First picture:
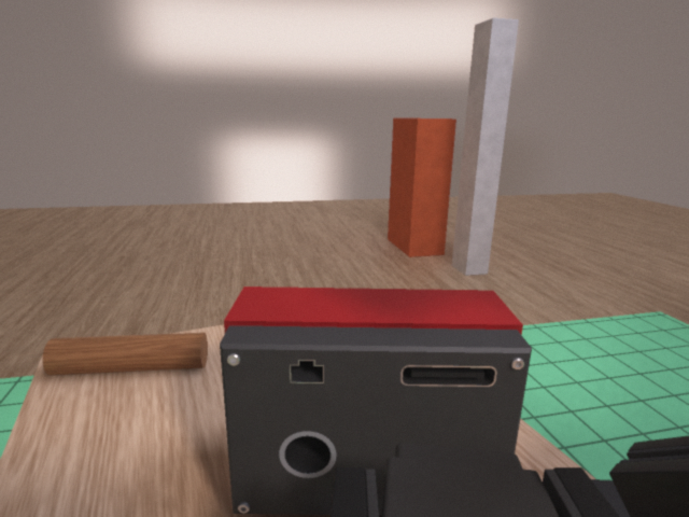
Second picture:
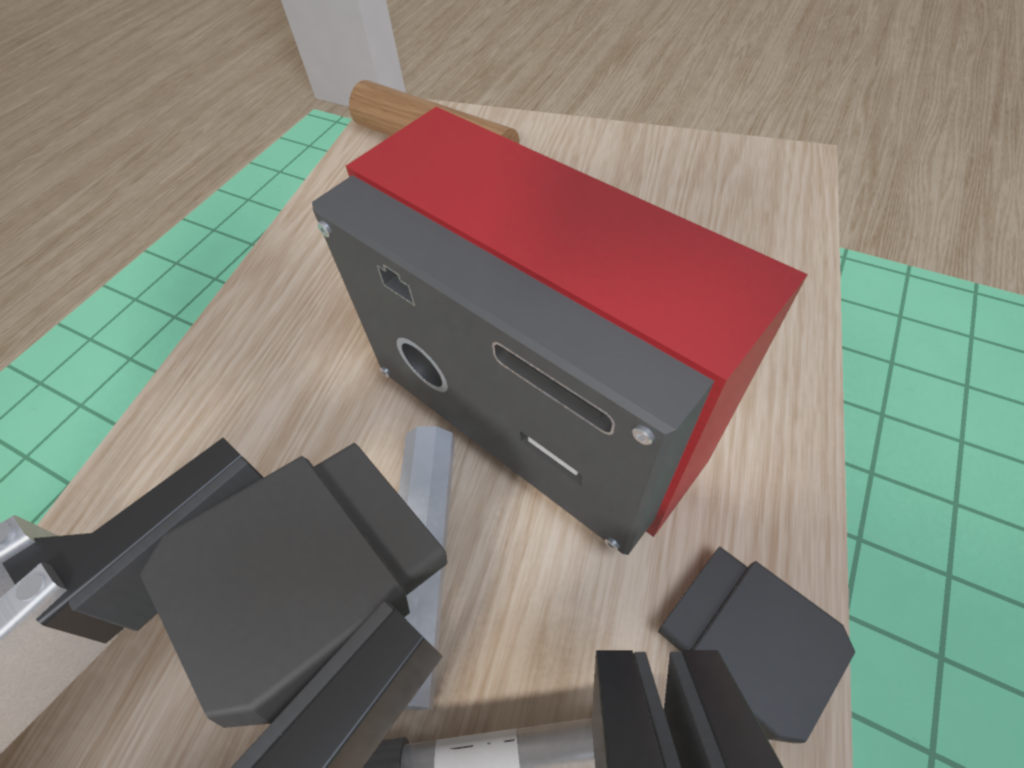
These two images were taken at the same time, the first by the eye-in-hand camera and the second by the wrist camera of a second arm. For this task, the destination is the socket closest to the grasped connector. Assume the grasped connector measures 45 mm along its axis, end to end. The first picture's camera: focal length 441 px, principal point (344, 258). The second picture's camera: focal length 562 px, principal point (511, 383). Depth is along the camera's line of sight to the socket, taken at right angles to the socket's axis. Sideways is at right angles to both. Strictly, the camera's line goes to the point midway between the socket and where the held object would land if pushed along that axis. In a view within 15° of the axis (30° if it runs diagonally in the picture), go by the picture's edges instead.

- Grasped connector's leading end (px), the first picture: (455, 458)
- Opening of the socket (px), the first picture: (448, 376)
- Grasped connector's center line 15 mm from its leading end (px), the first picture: (461, 493)
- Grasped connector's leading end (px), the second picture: (398, 499)
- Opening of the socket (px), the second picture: (550, 386)
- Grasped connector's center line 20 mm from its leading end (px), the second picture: (312, 557)
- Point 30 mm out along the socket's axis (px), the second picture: (463, 477)
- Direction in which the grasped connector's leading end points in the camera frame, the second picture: [0.75, -0.47, 0.46]
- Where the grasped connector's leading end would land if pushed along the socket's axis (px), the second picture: (525, 371)
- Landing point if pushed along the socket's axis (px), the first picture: (428, 376)
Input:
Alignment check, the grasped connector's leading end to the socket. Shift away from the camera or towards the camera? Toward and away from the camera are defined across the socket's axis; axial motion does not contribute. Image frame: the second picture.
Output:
Towards
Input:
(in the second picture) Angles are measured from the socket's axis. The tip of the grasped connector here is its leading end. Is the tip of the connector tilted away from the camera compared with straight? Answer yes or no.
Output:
yes
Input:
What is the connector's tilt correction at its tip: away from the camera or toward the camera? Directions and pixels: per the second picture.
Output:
The tip needs 5° toward the camera.
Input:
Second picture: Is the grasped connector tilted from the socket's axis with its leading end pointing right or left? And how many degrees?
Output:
11° right
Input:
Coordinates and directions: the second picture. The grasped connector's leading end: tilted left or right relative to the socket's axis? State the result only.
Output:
Right
